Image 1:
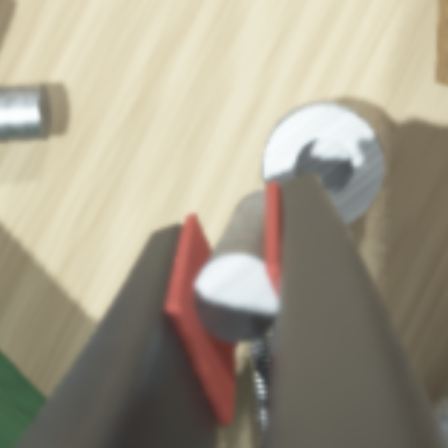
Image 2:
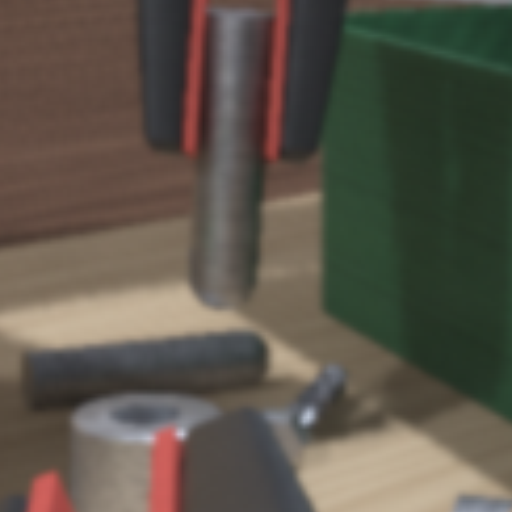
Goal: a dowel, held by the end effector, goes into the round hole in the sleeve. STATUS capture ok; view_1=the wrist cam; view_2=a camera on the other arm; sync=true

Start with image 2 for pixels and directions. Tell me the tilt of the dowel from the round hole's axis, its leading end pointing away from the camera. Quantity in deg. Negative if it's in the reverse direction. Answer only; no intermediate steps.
-1.2

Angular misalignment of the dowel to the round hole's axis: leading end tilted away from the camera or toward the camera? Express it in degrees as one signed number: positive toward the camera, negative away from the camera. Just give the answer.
1.2

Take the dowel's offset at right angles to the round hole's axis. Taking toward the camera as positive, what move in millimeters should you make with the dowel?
1.1 mm

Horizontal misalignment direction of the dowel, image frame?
right

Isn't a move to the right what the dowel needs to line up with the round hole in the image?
No
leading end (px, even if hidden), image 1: [267, 215]
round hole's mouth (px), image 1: [323, 167]
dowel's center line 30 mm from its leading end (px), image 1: [246, 273]
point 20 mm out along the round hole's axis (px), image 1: [329, 184]
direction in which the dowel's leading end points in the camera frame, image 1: [0.02, -0.03, 1.00]
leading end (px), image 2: [220, 309]
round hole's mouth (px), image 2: [145, 414]
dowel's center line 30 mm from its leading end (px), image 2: [235, 86]
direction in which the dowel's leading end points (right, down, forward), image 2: [-0.07, 0.99, 0.12]
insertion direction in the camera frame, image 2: [0.01, 0.99, 0.14]
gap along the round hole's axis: 13.9 mm
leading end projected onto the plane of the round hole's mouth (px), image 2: [222, 410]
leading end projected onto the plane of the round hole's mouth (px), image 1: [268, 200]

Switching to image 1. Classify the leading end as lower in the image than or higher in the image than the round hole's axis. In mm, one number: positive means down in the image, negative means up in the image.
5.2

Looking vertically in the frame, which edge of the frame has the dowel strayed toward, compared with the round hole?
The bottom edge

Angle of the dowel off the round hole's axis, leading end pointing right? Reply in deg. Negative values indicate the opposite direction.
3.6

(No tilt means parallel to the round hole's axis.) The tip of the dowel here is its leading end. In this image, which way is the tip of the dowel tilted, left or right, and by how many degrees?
Right, 3.6 degrees
